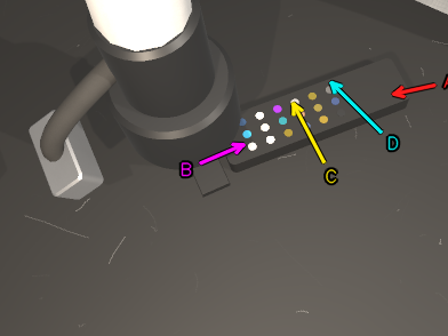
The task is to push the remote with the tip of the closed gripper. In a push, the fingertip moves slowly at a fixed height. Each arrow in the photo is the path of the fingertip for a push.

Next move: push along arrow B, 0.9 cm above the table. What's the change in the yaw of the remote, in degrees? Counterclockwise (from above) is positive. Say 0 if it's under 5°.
0
